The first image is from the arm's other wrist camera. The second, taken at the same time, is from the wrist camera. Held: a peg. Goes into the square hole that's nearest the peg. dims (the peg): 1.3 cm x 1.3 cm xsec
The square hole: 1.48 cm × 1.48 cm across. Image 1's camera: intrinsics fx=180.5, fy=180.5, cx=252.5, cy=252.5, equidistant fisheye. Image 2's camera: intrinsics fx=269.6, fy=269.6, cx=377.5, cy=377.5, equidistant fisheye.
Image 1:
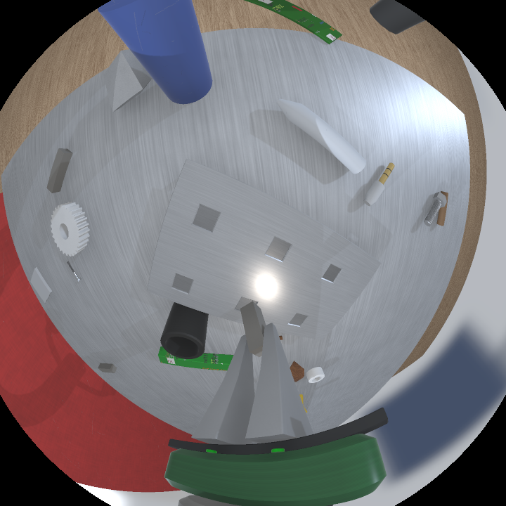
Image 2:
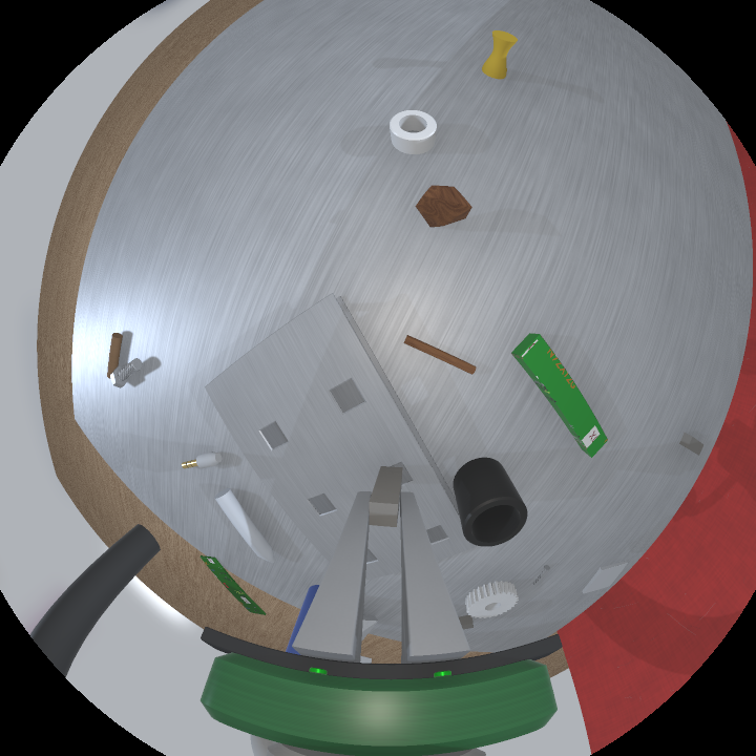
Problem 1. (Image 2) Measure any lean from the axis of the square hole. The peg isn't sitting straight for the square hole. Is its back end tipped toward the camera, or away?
Toward
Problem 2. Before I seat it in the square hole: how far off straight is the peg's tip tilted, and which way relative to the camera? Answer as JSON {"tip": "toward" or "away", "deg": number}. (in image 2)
{"tip": "away", "deg": 7}
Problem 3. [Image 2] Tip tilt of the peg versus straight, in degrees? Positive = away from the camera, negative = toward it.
+7°
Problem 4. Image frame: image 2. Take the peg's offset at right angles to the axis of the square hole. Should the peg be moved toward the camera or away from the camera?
away from the camera
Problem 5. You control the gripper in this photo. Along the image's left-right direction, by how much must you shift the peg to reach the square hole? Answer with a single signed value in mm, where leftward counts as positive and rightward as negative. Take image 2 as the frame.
-3.0 mm
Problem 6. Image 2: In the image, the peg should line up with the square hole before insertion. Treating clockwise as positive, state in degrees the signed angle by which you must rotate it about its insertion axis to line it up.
-30°
